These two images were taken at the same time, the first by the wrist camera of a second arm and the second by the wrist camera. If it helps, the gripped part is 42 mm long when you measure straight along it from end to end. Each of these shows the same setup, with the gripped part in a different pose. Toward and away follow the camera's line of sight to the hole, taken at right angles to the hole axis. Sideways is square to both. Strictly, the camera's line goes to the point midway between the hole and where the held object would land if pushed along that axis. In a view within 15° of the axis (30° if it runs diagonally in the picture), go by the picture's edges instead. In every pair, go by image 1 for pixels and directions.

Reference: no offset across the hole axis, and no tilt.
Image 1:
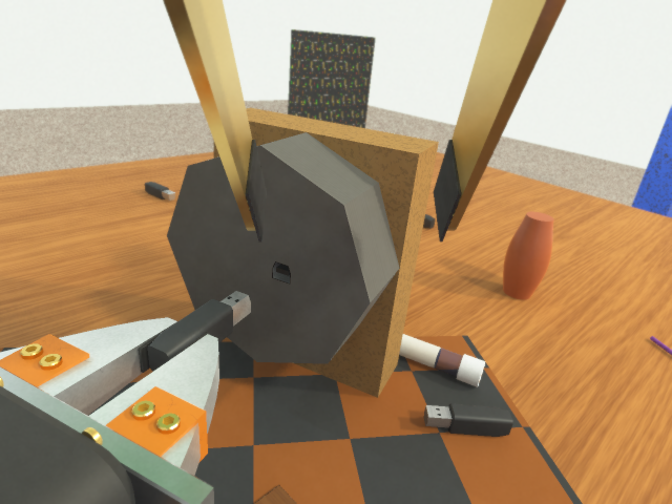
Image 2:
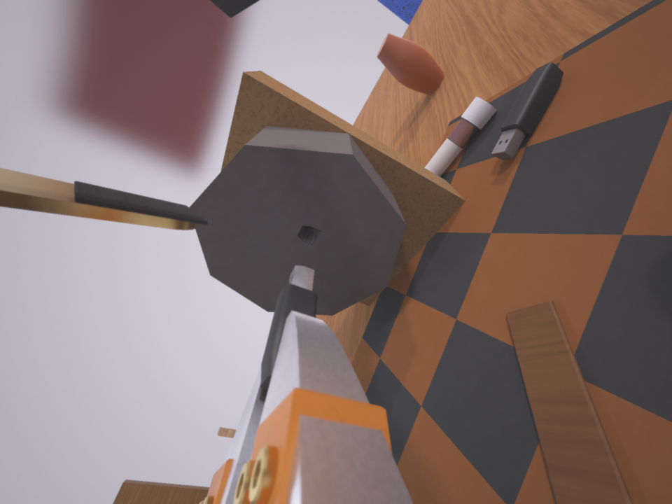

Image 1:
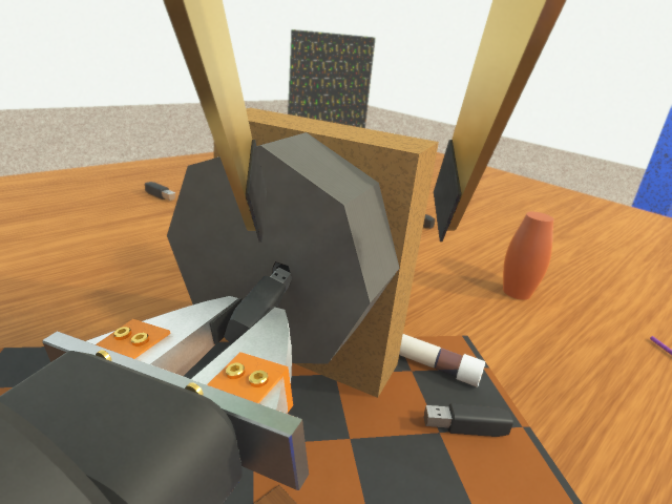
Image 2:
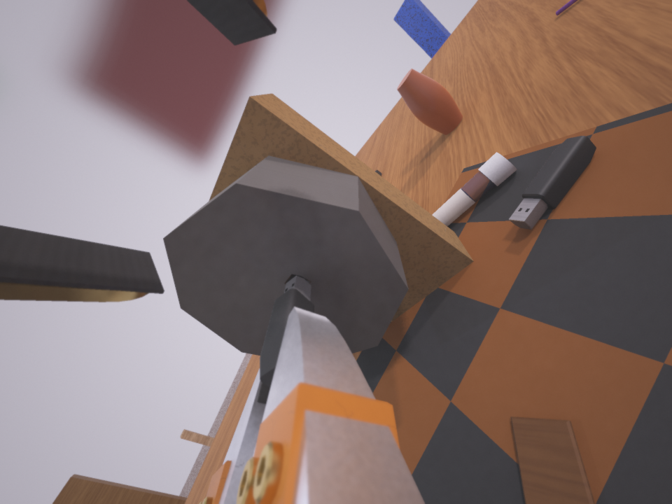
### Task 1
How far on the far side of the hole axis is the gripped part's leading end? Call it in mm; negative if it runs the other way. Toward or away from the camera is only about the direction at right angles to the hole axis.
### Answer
-2

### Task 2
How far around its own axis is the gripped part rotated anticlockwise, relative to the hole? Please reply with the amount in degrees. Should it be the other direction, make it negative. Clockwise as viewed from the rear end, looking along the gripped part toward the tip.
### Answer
-16.4

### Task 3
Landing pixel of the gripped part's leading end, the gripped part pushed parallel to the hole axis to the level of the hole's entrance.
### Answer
(286, 273)

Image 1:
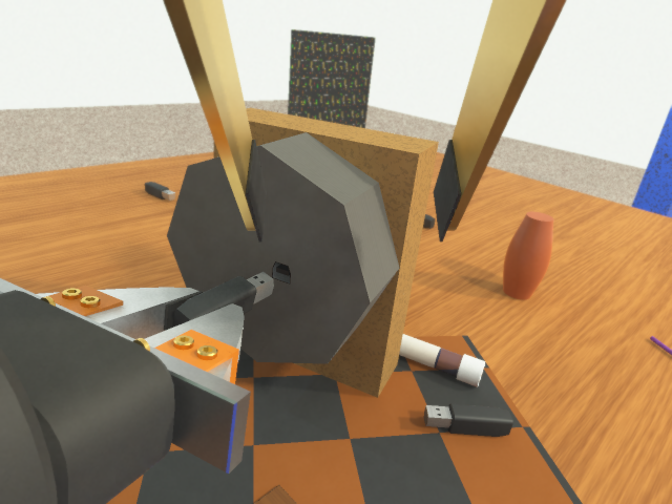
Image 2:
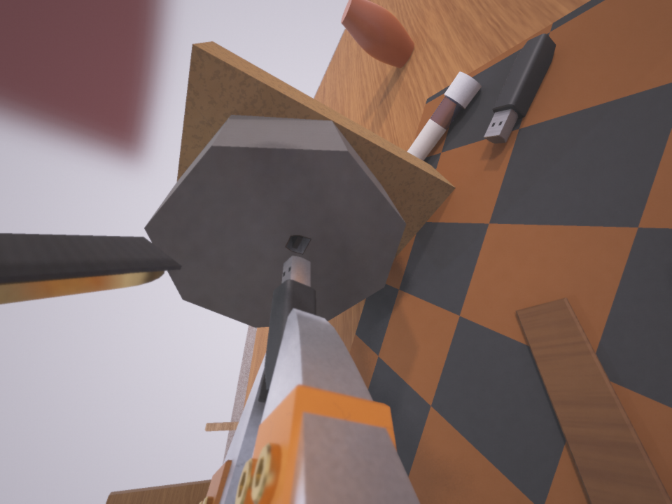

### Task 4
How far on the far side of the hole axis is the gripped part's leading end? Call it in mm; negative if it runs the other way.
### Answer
-2

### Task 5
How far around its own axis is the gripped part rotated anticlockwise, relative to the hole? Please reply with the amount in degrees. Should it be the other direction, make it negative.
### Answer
-13.4

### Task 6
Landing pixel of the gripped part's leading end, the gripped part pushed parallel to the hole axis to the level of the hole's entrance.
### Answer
(283, 270)

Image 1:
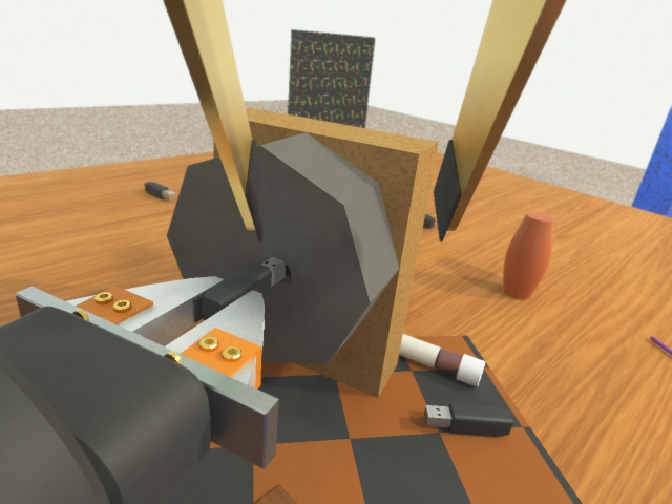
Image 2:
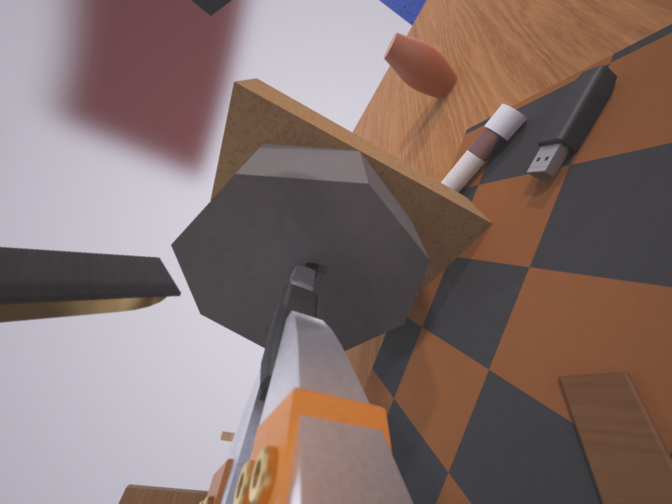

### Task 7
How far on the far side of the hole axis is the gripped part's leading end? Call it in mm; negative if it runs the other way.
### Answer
-3

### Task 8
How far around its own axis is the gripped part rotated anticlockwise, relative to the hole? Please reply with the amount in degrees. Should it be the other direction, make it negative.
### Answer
-0.6

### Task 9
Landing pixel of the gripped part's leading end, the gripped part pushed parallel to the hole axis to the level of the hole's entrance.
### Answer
(281, 263)

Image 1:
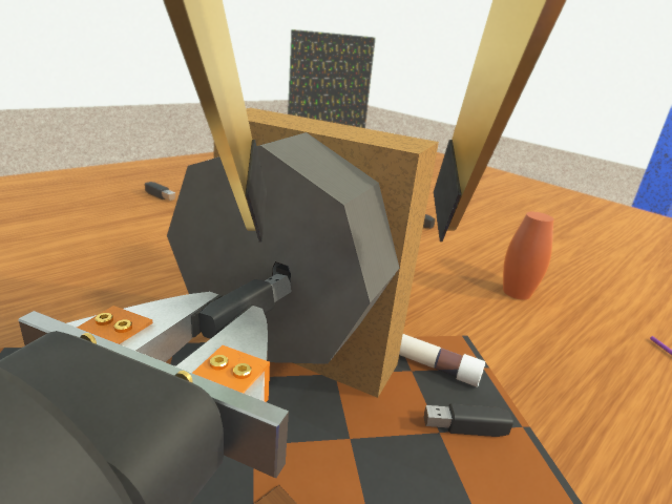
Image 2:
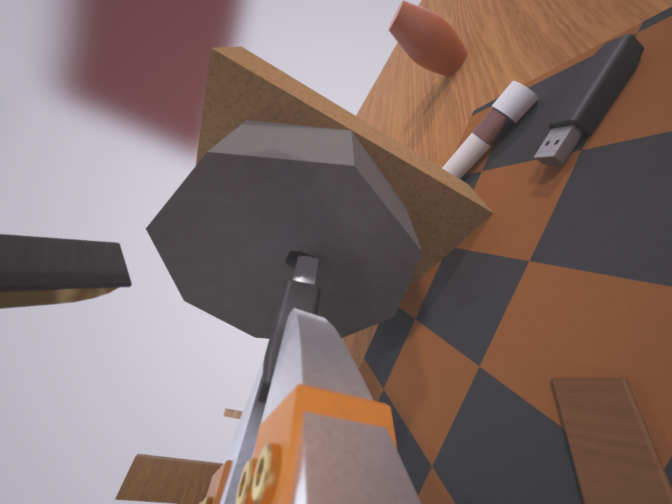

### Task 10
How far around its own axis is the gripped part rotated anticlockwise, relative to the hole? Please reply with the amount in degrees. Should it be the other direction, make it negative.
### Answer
11.6

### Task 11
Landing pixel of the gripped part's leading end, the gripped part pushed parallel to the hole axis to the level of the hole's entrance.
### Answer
(286, 280)
